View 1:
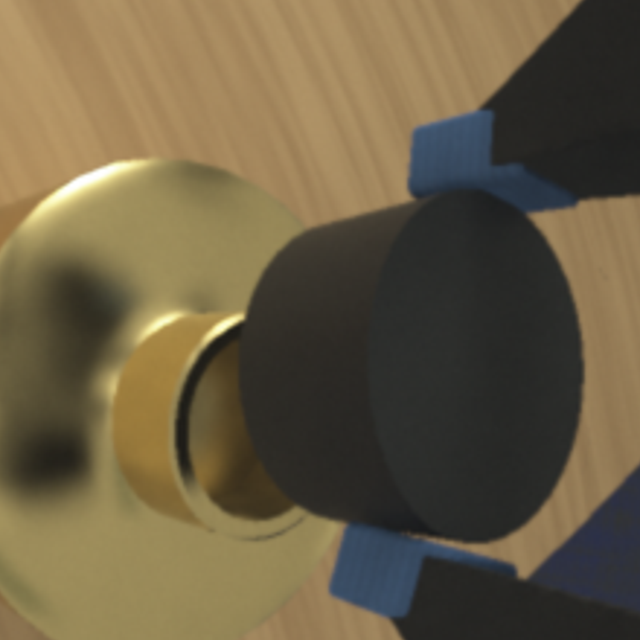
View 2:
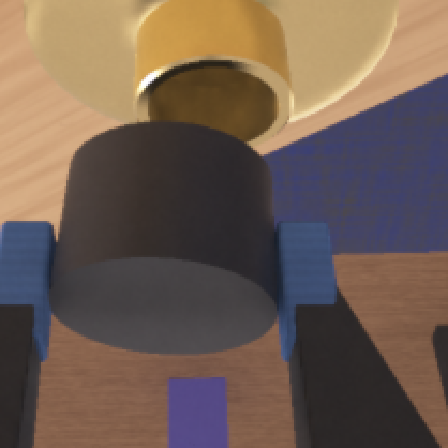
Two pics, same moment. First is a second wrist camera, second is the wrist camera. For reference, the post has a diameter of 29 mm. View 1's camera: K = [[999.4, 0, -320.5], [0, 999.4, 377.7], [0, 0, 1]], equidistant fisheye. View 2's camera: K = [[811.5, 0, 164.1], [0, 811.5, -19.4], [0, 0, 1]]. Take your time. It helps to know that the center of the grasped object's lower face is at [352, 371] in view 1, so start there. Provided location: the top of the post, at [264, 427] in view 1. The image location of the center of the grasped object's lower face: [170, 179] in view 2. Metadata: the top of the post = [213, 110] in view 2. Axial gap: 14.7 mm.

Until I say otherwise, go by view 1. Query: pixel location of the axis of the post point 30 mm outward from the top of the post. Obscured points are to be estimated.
[427, 450]
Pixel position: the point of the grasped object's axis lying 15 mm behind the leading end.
[440, 367]
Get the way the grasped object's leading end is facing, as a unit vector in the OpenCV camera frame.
[-0.03, 0.02, 1.00]
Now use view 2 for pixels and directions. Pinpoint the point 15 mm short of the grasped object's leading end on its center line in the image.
[164, 264]
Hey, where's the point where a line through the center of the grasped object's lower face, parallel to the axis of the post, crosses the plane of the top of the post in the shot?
[170, 108]
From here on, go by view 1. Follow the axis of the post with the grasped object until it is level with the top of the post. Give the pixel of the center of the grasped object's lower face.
[280, 368]
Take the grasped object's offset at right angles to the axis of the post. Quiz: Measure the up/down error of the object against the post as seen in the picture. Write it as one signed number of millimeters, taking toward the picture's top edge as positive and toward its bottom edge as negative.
+8 mm
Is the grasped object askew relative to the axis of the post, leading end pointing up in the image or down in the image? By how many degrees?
3 degrees down
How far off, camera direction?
2 mm too far from the camera.
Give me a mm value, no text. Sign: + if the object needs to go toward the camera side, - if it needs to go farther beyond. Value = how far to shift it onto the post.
2
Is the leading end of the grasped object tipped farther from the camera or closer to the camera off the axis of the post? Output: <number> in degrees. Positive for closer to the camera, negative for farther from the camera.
-1
